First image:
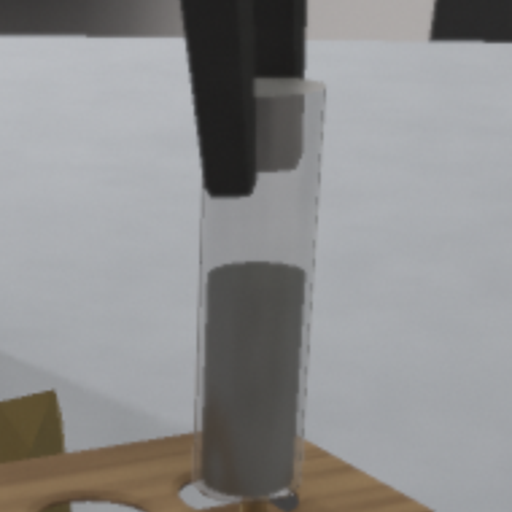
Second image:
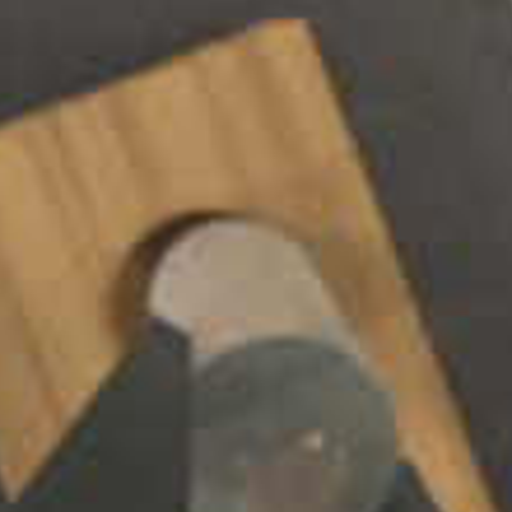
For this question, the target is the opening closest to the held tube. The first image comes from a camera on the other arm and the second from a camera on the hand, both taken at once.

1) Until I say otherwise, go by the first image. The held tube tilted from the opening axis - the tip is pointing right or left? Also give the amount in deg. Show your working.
Tip at [246, 487]
50 mm back along its center line: [261, 163]
If it were straight, that would be at [279, 164]
The difference has a component of 18.7 px left
At about 6.9 px/mm, that's 18.7 / 6.9 = 2.7 mm
Its rear end leans asin(2.7 / 50) = 3° that way, so its tip points right
So: 3° right
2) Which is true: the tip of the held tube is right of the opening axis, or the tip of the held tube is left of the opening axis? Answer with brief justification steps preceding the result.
Tip at [246, 487], opening at [239, 490]
Gap along the axis ≈ 1.7 mm
Pushed straight in, it lands at [245, 496]
Its miss has a component of 6.3 px right
Scale that way ≈ 6.2 px/mm
Offset = 6.3 / 6.2 = 1.0 mm
So: Right
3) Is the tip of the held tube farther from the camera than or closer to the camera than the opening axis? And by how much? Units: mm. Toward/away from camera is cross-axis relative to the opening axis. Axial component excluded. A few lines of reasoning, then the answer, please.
Tip at [246, 487], opening at [239, 490]
Gap along the axis ≈ 1.7 mm
Pushed straight in, it lands at [245, 496]
Its miss has a component of 5.6 px closer to the camera
Scale that way ≈ 2.29 px/mm
Offset = 5.6 / 2.29 = 2.4 mm
So: 2.4 mm closer
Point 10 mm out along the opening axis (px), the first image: [245, 432]
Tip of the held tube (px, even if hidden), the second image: [234, 302]
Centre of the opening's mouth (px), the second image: [208, 304]
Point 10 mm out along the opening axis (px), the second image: [215, 317]
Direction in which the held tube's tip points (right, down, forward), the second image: [-0.08, -0.08, 0.99]
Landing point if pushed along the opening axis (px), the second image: [233, 300]
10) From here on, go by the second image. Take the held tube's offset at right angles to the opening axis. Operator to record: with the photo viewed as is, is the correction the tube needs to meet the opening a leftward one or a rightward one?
Leftward
